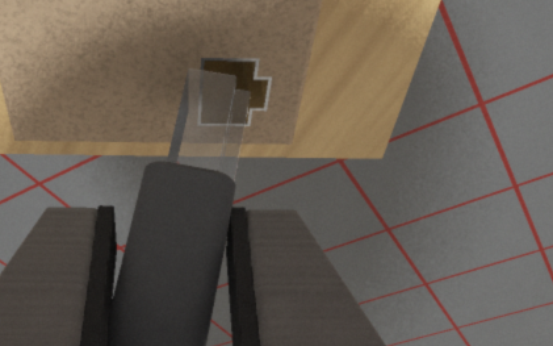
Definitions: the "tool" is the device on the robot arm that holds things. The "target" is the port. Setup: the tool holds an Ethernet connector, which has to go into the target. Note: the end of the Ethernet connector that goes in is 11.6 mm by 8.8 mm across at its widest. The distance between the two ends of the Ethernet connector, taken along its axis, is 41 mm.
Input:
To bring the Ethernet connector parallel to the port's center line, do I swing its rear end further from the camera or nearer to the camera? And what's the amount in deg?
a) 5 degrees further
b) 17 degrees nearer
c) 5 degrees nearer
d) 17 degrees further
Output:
b
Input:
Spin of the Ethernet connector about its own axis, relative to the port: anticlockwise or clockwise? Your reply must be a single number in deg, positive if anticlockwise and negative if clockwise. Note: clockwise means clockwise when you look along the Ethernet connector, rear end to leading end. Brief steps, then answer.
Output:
Across its leading end, its midline runs from (181, 88) to (242, 98)
Matched to the port, that would run from (181, 88) to (242, 98)
So it's rolled about 0°
Answer: 0
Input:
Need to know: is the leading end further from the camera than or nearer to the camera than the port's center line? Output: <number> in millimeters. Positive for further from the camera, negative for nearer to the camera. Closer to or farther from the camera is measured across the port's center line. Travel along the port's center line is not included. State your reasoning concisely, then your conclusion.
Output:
Leading end at (211, 93), port at (226, 93)
Gap along the axis ≈ 3.3 mm
Pushed straight in, it lands at (210, 77)
Its miss has a component of 16.7 px nearer to the camera
Scale that way ≈ 5.19 px/mm
Offset = 16.7 / 5.19 = 3.2 mm
Answer: -3.2
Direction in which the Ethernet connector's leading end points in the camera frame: [0.20, -0.92, 0.34]
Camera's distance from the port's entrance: 10.2 cm
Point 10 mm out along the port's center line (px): (229, 142)
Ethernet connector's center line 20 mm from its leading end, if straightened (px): (215, 202)
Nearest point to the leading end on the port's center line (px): (227, 108)
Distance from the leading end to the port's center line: 3.9 mm
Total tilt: 21 degrees
